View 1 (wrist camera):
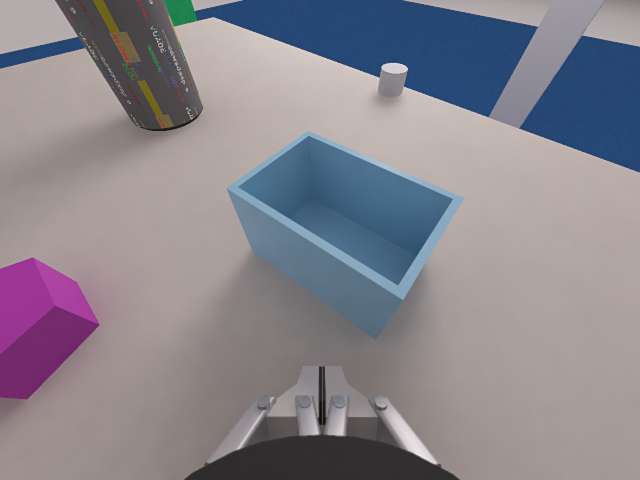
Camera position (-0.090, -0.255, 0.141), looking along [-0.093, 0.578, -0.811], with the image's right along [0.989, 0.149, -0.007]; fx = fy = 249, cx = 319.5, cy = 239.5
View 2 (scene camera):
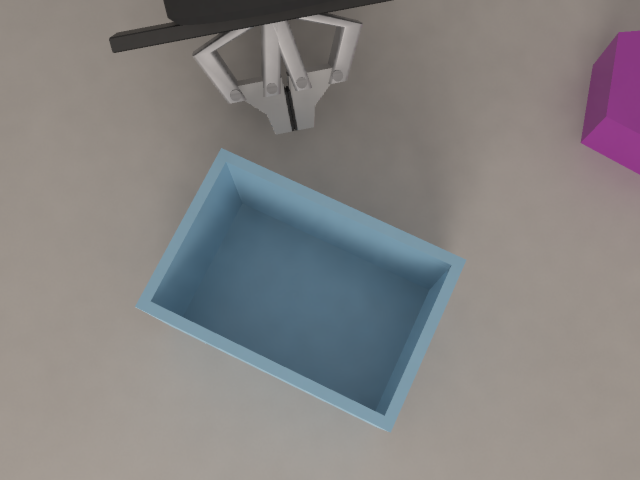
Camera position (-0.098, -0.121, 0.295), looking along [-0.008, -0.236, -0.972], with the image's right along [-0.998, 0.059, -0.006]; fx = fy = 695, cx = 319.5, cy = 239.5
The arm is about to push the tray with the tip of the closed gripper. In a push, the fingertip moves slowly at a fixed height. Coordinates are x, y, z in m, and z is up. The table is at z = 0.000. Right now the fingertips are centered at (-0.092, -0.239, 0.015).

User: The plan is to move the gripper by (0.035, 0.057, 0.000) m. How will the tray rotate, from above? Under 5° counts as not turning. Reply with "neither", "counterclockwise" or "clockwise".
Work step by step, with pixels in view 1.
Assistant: The push goes from (322, 377) to (397, 275).
In view 1, it goes mostly up.
The center of mass is at (339, 233). Projected to the push's height, it's at (338, 241).
The push's line passes right of the center of mass.
Pushing up, right of the center of mass, turns it counterclockwise.
Answer: counterclockwise
